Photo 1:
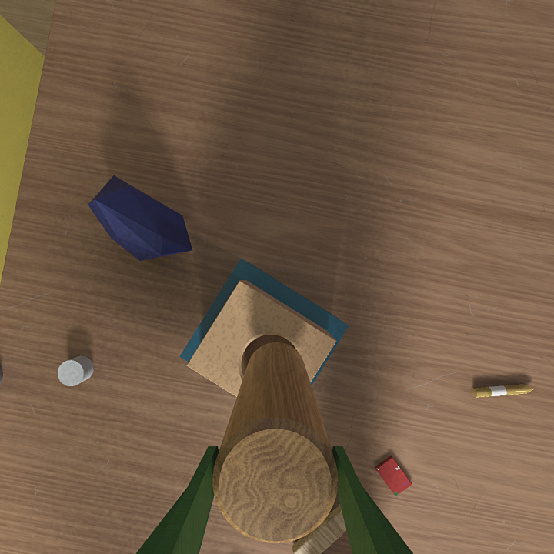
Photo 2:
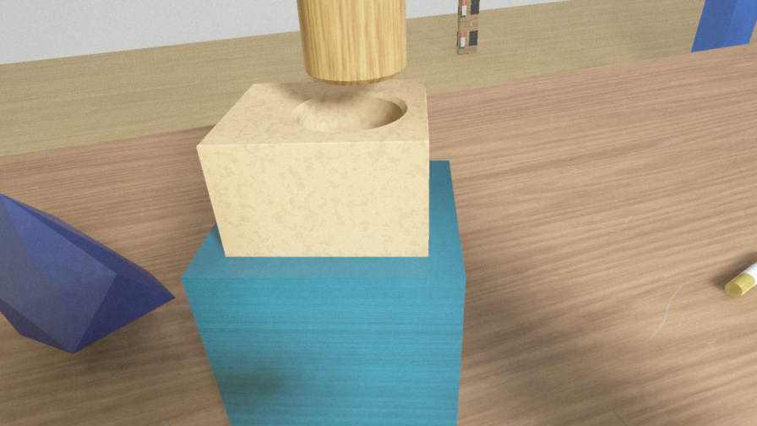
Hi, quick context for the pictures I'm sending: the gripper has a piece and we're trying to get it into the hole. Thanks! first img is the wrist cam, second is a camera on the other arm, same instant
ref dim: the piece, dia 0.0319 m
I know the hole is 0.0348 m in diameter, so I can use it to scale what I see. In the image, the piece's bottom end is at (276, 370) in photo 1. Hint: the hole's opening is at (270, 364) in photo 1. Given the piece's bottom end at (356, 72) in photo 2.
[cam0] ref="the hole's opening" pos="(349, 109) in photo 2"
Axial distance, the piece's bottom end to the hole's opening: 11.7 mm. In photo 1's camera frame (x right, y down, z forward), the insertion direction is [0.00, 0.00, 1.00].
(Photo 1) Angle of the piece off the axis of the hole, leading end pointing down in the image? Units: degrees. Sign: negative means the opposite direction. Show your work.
Leading end at (276, 370)
50 mm back along its center line: (275, 401)
If it were straight, that would be at (275, 401)
The difference has a component of 0.1 px down in the image
At about 2.43 px/mm, that's 0.1 / 2.43 = 0.0 mm
Its rear end leans asin(0.0 / 50) = 0° that way
Final answer: 0
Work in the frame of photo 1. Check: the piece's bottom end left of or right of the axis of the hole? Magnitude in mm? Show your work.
Leading end at (276, 370), hole at (270, 364)
Gap along the axis ≈ 11.7 mm
Pushed straight in, it lands at (276, 365)
Its miss has a component of 5.7 px right
Scale that way ≈ 1.72 px/mm
Offset = 5.7 / 1.72 = 3.3 mm
Final answer: 3.3 mm right
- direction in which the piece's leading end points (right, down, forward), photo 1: [0.00, 0.00, 1.00]
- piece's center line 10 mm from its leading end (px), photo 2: (354, 39)
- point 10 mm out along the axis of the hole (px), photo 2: (346, 79)
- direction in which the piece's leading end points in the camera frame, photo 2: [0.04, 0.85, 0.53]
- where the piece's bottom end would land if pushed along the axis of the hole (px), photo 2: (358, 107)
